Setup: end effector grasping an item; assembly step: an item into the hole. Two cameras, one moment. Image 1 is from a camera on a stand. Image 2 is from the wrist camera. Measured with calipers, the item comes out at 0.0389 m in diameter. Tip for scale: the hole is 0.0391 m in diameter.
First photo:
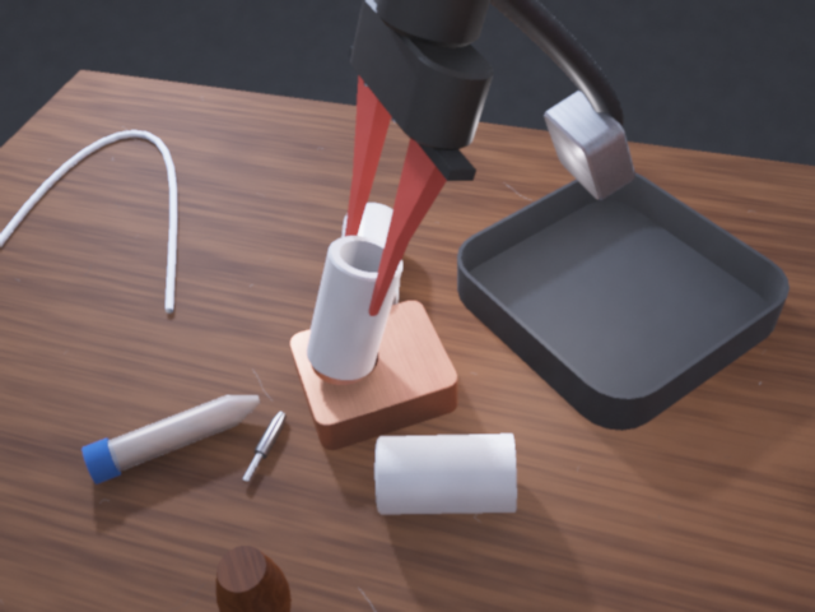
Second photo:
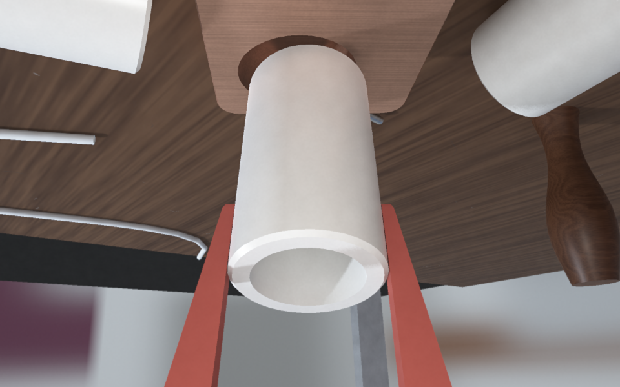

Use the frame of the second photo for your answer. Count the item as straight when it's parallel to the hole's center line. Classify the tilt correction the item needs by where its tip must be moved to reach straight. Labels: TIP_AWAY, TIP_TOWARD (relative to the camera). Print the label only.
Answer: TIP_TOWARD

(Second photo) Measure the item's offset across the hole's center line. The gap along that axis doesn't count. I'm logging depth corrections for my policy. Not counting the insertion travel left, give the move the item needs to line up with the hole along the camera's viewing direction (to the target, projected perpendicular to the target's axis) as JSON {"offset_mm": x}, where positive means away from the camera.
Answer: {"offset_mm": -3}

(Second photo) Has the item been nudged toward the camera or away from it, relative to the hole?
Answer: Away from it

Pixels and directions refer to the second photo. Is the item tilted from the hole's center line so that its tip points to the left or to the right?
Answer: Right
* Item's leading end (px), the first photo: (340, 355)
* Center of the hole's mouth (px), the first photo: (344, 357)
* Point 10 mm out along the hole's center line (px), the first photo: (342, 346)
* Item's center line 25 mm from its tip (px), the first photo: (349, 321)
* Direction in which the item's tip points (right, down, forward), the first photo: [-0.24, 0.77, 0.59]
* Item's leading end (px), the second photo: (308, 95)
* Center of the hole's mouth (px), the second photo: (297, 73)
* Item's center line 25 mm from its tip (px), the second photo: (308, 149)
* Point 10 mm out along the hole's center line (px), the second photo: (298, 100)
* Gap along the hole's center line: 7 mm
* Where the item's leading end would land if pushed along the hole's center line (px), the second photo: (307, 78)
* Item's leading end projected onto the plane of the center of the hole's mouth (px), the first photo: (341, 363)
